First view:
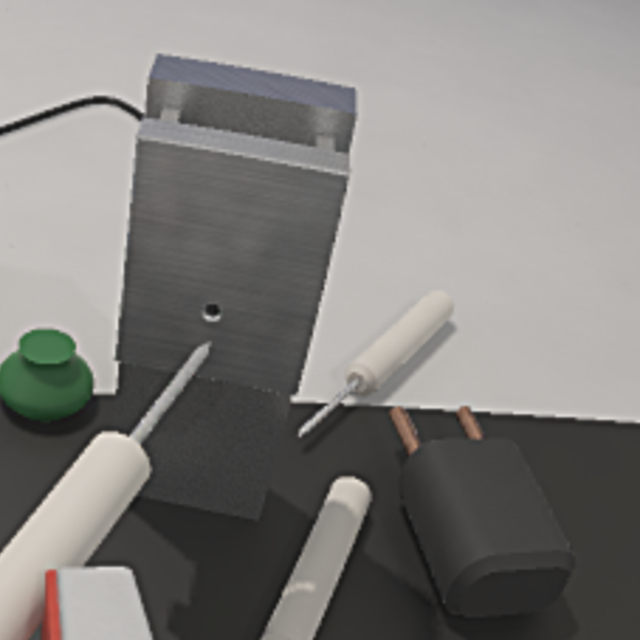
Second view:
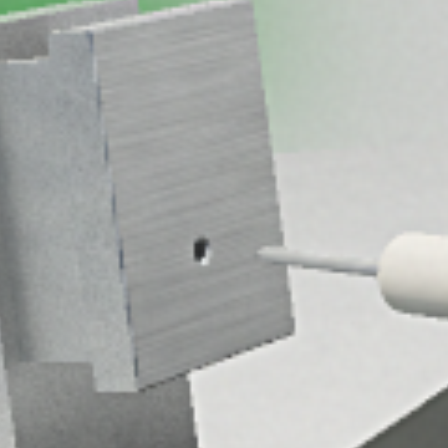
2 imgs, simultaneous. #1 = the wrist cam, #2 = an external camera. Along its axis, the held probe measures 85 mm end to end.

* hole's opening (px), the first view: (212,312)
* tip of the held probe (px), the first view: (209,342)
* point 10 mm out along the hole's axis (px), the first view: (205,346)
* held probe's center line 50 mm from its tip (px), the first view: (59,538)
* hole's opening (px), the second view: (202,250)
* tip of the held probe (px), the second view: (254,253)
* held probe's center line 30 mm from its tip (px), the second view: (398,271)
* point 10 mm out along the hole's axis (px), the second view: (263,249)
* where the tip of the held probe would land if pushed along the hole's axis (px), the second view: (205,254)
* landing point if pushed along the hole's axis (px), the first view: (214,315)
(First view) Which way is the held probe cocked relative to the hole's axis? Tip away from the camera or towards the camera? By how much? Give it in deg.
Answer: towards, 2°
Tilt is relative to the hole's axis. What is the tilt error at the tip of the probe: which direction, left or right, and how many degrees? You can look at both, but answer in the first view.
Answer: Right, 17°
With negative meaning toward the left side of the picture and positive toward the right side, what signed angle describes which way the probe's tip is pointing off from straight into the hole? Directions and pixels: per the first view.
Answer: +17°
